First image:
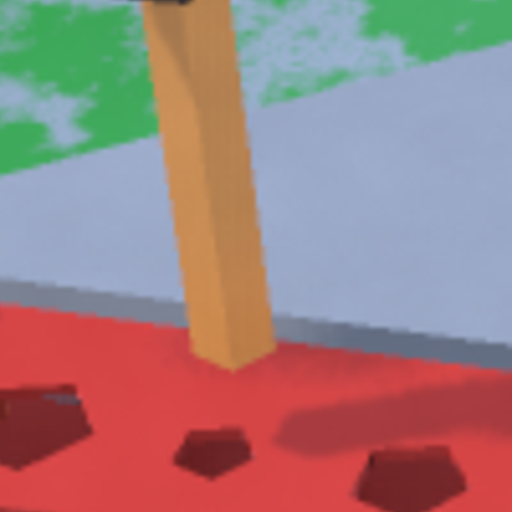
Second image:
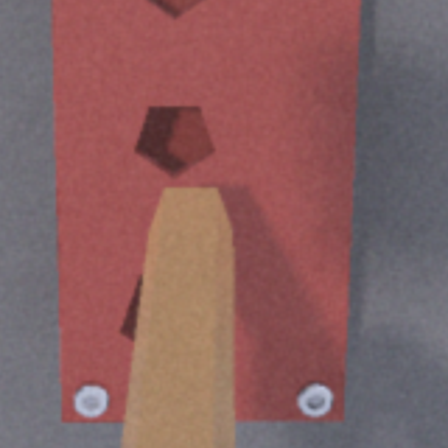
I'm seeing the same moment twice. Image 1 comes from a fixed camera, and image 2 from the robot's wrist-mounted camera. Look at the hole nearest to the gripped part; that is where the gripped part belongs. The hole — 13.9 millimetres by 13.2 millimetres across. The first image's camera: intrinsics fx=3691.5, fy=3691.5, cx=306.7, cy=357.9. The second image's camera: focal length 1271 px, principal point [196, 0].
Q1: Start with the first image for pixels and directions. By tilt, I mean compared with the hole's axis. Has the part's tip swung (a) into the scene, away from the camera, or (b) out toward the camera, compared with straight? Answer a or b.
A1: a
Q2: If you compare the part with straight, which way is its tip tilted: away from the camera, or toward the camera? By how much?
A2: Away from the camera, 3 degrees
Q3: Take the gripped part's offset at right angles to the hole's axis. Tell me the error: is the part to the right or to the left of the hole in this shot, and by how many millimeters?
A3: To the right, 6 millimeters
